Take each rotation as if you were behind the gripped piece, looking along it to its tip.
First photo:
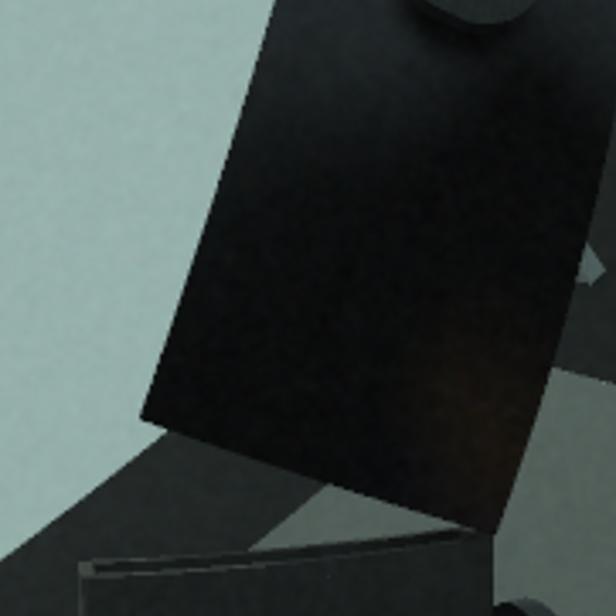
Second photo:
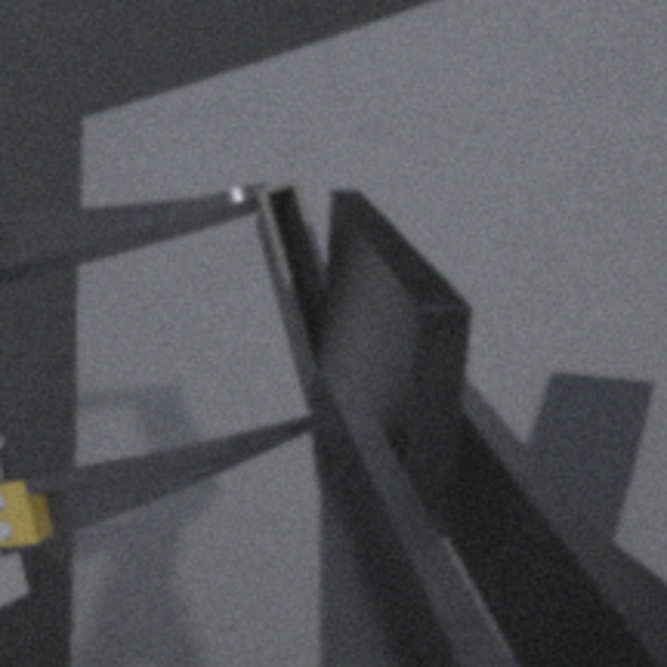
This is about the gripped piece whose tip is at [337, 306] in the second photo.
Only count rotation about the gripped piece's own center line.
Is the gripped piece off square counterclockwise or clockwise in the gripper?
clockwise
